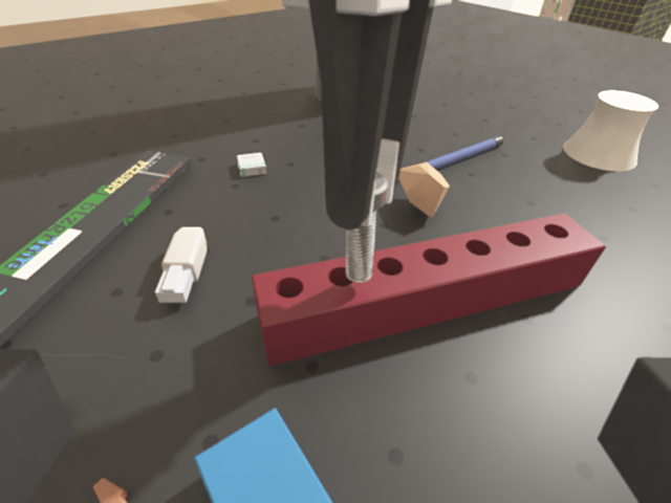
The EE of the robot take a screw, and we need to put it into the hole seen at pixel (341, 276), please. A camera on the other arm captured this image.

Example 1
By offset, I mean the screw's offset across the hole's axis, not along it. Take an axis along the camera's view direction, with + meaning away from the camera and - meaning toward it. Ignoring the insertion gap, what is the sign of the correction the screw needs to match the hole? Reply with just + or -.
+
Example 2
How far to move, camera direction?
3.7 mm away from the camera.
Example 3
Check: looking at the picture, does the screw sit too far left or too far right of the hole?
Too far right
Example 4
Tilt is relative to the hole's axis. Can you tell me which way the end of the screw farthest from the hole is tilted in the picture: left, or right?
Left
